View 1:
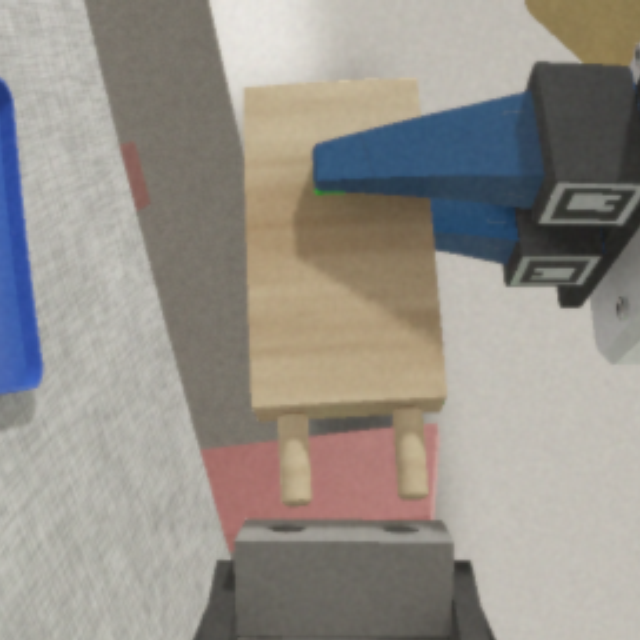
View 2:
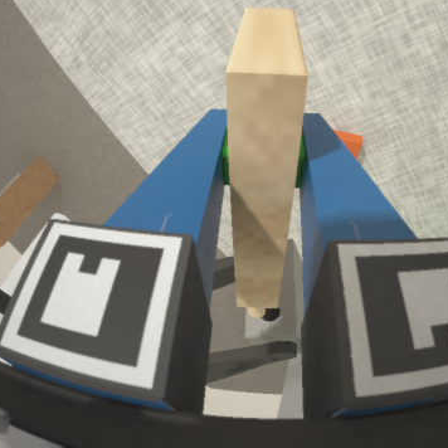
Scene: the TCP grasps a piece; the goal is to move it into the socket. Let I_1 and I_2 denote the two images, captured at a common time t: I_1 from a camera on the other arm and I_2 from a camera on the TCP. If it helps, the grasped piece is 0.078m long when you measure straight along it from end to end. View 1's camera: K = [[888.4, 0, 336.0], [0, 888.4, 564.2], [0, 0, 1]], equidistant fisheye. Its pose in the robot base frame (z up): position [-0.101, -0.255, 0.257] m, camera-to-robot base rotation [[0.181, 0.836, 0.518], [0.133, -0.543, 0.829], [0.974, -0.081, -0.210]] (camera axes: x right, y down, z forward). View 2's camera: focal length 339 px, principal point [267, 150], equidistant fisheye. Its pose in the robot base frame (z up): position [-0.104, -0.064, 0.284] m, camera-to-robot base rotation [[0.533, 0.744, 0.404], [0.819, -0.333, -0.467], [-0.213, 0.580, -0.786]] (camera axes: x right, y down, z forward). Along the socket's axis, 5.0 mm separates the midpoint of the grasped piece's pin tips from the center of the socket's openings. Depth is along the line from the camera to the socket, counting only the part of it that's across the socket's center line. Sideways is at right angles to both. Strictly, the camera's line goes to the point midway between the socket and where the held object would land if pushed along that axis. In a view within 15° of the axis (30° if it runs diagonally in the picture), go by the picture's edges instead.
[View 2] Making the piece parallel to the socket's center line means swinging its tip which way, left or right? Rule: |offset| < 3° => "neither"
right
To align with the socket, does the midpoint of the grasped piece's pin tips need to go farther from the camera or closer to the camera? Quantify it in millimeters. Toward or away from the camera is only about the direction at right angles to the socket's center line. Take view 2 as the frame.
0.2 mm farther
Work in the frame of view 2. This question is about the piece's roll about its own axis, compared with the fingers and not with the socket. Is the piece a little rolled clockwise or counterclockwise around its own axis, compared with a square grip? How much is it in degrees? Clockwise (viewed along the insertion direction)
0°
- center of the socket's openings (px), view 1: [344, 528]
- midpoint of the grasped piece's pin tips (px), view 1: [355, 501]
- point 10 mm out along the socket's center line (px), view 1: [344, 469]
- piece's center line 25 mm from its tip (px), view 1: [346, 356]
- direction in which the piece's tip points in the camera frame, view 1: [0.05, 1.00, -0.06]
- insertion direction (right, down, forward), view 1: [0.00, 0.97, 0.25]
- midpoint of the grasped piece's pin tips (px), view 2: [258, 284]
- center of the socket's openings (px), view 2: [270, 285]
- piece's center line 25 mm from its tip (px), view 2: [260, 237]
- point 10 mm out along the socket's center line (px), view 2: [261, 271]
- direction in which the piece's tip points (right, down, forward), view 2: [-0.04, 0.79, 0.61]
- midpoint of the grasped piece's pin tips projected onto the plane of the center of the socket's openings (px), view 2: [262, 290]
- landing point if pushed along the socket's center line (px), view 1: [354, 531]
